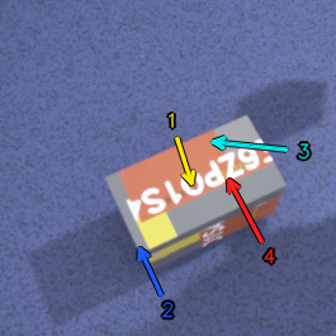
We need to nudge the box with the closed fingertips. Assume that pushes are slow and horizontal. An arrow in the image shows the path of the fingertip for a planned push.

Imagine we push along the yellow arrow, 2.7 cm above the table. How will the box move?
It slides along with almost no turn.
